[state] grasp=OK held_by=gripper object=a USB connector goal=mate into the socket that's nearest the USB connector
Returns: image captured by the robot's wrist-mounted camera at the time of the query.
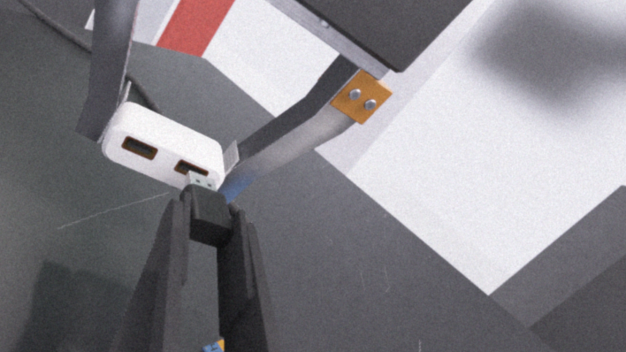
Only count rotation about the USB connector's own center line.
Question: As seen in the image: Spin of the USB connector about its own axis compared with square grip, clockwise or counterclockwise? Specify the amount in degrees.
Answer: 6° clockwise
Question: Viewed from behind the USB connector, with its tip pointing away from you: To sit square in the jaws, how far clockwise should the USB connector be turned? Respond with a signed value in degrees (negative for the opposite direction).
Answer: -6
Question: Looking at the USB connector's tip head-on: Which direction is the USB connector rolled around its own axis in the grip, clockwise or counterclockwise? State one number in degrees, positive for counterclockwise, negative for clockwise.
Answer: +6
